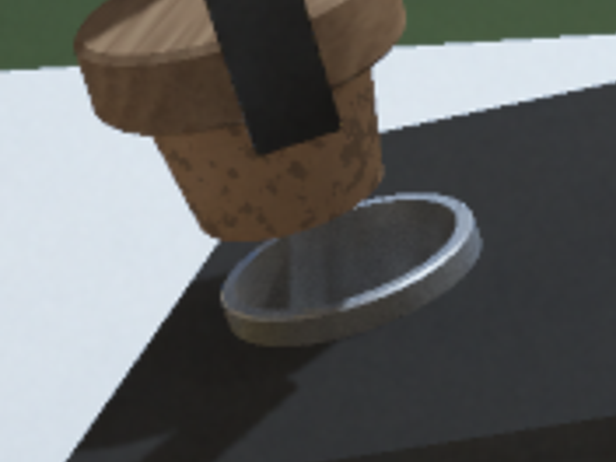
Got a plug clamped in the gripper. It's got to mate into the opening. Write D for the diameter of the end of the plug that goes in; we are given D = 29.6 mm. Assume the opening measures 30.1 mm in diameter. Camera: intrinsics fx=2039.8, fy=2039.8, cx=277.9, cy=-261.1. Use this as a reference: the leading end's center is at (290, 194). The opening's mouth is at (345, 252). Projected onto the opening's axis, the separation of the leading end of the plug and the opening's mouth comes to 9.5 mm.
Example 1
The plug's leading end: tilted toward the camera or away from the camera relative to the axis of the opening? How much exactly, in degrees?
away, 3°
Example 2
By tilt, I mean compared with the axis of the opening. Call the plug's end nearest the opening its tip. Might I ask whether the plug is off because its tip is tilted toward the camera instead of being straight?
No
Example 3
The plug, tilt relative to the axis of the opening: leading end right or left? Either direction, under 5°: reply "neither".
neither
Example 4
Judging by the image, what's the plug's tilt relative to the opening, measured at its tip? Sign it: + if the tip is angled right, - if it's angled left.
-2°
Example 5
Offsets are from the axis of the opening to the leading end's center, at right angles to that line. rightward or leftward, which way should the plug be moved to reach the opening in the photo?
rightward
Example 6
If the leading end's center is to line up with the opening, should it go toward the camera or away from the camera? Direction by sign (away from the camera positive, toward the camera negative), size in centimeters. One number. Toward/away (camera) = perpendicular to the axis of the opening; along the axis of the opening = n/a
-0.1
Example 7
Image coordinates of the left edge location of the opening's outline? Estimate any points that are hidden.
(235, 291)
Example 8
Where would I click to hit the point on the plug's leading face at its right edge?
(381, 165)
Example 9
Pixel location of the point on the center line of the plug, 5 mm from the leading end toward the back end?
(279, 159)
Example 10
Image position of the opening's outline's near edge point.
(360, 294)
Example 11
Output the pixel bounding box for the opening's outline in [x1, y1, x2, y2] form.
[235, 199, 456, 310]
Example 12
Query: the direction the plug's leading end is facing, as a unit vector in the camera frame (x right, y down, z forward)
[0.28, 0.95, 0.17]
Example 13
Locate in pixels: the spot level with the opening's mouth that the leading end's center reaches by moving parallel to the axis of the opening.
(313, 262)
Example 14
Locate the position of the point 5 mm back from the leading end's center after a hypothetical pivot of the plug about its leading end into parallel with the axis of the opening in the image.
(278, 158)
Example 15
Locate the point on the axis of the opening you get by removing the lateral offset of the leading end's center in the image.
(322, 184)
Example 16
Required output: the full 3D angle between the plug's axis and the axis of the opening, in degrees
4°
